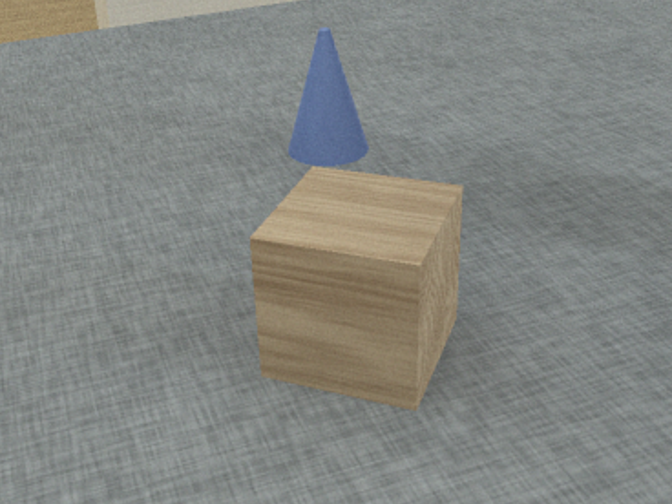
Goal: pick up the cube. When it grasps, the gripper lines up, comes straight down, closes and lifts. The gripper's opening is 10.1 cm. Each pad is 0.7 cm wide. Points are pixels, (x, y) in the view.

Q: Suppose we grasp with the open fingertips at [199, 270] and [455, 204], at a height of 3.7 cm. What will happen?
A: It slips out as the fingers close.
